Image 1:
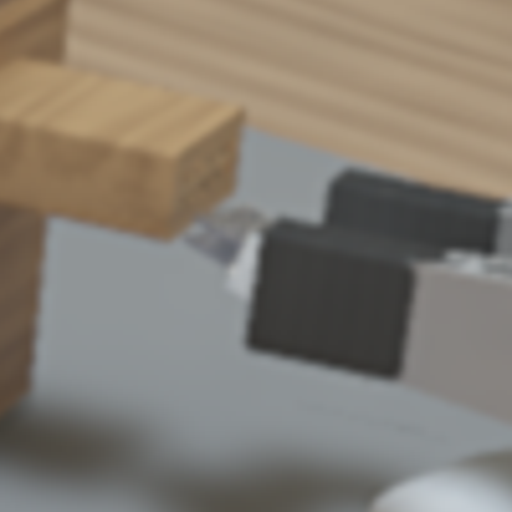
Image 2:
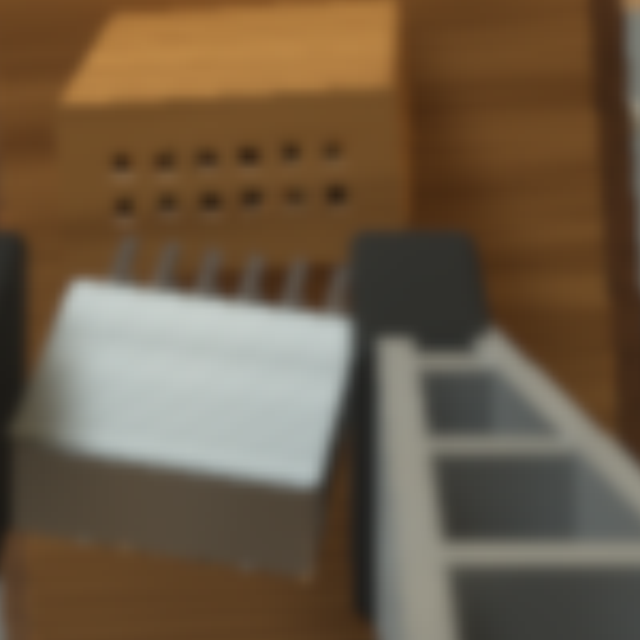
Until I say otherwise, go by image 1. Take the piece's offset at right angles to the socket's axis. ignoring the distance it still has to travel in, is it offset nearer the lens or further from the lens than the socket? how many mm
further from the lens, 2 mm
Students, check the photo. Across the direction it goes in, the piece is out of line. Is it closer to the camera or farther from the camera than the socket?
Farther
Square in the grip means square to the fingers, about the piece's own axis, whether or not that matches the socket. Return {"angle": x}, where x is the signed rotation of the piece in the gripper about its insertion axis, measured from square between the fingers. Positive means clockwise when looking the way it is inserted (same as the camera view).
{"angle": 3}
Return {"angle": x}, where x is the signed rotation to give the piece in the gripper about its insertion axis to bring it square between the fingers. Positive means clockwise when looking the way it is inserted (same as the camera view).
{"angle": -3}
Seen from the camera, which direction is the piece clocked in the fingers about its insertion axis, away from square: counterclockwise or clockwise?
clockwise
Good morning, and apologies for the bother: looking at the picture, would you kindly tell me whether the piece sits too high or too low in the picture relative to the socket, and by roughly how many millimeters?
Too low, by 5 mm
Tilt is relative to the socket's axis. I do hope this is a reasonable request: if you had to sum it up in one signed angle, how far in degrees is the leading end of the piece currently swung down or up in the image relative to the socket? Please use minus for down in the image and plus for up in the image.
+18°
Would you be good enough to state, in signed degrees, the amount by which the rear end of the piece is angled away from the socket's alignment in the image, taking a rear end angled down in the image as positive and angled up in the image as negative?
+18°
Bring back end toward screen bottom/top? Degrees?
Toward screen top, 18°
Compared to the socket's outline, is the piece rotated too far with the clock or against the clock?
with
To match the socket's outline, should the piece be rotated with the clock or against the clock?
against
